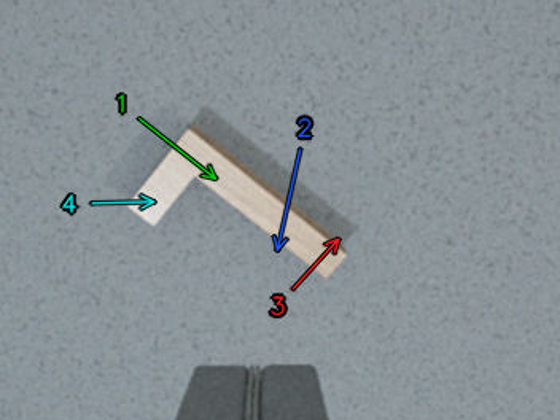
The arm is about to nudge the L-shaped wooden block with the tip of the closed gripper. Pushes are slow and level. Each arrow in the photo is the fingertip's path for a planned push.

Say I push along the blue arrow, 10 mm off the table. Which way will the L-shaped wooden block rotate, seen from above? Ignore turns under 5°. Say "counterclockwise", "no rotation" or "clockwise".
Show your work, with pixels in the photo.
The push goes from (300, 149) to (277, 249).
In the photo, it goes mostly down.
The center of mass is at (236, 197).
The push's line passes right of the center of mass.
Pushing down, right of the center of mass, turns it clockwise.
Answer: clockwise
